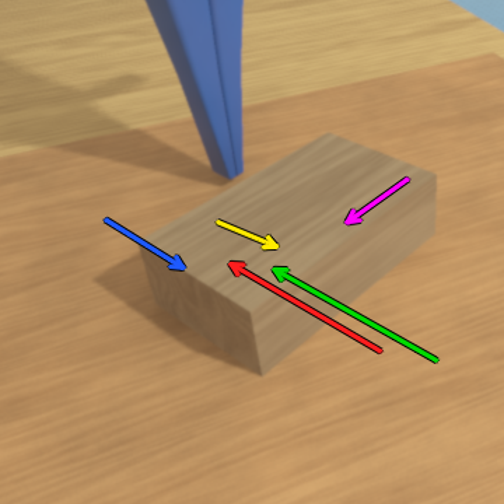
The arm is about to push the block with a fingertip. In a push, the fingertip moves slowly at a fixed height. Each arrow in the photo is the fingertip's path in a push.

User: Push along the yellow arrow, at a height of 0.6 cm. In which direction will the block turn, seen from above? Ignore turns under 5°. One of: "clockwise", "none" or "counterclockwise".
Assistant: none
